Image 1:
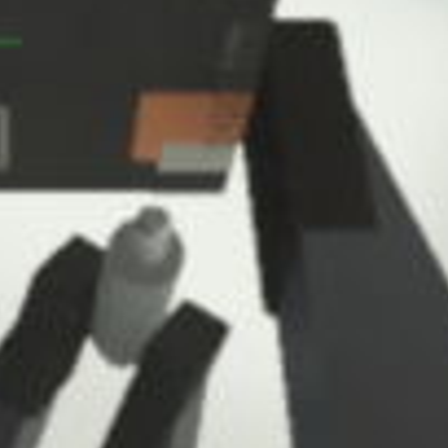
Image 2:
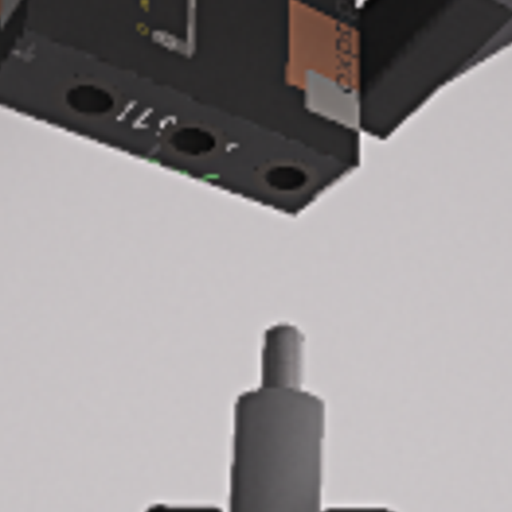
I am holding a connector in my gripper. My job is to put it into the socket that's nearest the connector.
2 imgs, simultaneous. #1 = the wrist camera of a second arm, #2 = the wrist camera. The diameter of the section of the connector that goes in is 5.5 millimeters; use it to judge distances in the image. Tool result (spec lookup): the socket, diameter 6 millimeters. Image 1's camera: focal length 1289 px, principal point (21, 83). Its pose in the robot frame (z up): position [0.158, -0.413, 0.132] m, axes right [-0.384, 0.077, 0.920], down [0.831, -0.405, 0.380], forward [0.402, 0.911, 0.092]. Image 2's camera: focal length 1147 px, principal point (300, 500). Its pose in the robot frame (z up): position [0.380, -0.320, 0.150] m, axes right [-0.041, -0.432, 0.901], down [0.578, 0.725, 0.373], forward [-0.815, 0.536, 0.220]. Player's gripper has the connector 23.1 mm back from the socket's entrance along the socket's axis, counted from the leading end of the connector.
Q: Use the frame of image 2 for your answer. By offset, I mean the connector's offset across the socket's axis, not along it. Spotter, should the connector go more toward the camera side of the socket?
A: Yes
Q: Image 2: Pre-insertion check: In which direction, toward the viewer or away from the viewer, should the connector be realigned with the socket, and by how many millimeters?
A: Toward the viewer, 1.2 mm
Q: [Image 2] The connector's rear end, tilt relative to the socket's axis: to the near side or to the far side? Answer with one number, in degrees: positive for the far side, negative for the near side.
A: 0
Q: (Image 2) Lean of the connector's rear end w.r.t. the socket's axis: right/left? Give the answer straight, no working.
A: Left
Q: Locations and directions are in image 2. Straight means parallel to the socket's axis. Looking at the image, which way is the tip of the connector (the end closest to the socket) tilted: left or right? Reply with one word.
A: right
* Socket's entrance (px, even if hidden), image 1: (165, 140)
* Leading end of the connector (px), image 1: (155, 218)
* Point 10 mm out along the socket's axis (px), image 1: (158, 179)
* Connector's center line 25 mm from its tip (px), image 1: (136, 289)
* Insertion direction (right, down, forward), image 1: [0.00, -0.55, -0.84]
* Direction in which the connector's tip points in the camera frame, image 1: [0.03, -0.54, -0.84]
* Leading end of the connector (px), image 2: (284, 330)
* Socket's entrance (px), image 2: (285, 178)
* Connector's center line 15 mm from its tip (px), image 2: (278, 433)
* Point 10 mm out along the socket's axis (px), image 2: (285, 240)
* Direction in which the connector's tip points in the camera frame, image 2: [0.04, -0.95, 0.30]
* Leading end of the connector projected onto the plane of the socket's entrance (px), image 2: (286, 182)
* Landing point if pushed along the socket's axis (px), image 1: (171, 134)
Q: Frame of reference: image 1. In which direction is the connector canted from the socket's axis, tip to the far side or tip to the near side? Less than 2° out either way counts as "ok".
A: ok
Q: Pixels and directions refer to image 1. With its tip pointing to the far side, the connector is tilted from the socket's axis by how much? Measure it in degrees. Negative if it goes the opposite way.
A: 0
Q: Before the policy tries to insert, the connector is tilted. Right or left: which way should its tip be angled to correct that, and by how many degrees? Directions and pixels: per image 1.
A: Left, 2 degrees
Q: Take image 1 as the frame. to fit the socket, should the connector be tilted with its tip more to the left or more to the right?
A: left
